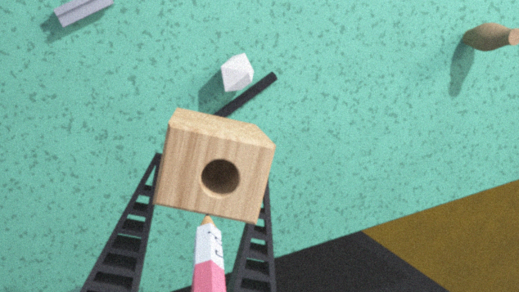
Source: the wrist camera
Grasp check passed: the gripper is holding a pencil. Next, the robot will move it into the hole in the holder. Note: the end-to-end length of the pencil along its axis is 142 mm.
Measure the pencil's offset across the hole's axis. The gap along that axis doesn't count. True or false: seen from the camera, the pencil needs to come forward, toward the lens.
True

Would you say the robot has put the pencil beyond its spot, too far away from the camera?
Yes

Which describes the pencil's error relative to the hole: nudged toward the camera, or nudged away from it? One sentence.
It's nudged away from the camera.

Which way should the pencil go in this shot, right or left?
It should go right.
